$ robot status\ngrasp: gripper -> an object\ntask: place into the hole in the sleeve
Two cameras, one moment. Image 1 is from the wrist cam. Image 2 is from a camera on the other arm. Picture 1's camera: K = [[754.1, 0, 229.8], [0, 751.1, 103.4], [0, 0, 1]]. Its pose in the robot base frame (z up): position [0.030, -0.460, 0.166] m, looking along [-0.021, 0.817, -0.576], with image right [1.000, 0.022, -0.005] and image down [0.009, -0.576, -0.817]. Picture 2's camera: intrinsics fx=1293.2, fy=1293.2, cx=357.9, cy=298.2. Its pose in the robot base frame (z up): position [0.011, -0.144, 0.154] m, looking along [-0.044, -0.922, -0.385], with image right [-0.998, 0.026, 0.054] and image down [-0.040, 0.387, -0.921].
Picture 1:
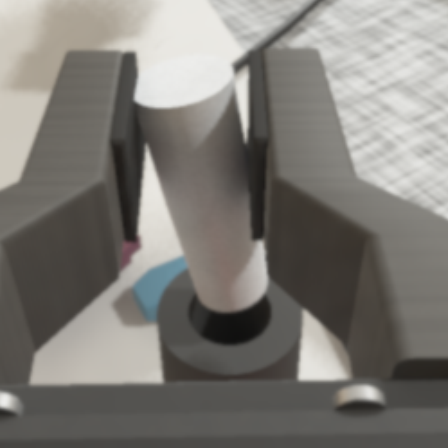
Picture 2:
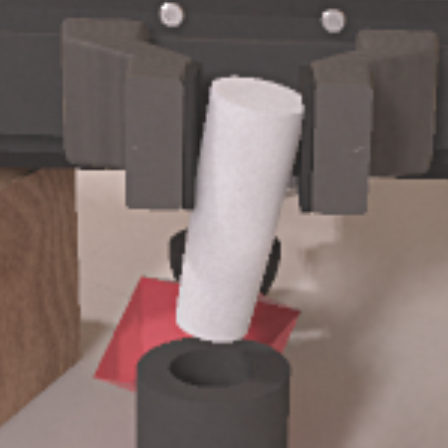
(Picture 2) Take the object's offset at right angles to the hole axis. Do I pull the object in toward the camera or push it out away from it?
Pull it in toward the camera, 1.0 mm.
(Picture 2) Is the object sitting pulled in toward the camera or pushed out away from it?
Pushed out away from the camera, 1.0 mm.
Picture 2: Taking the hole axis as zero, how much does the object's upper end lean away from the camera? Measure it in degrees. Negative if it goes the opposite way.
-5.2
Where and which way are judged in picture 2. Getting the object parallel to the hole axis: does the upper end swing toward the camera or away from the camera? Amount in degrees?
5.2° away
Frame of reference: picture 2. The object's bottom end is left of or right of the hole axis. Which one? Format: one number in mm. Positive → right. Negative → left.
-0.4
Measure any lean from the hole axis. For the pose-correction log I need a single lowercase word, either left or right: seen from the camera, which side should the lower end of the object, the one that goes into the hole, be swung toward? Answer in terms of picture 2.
right
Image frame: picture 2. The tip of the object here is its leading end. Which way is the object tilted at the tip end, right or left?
Left
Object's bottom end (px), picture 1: (232, 284)
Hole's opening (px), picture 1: (230, 310)
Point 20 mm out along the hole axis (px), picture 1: (229, 238)
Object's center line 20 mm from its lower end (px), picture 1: (211, 202)
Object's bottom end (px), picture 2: (211, 323)
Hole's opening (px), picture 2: (213, 367)
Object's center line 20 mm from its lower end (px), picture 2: (232, 226)
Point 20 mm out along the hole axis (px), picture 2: (214, 267)
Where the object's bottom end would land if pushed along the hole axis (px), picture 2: (211, 365)
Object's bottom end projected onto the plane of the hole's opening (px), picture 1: (232, 314)
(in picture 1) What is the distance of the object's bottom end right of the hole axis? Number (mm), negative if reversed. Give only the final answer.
0.5
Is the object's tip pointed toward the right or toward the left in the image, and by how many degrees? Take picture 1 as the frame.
Toward the right, 10.1°
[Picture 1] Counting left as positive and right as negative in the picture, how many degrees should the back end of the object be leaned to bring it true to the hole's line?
-10.1°
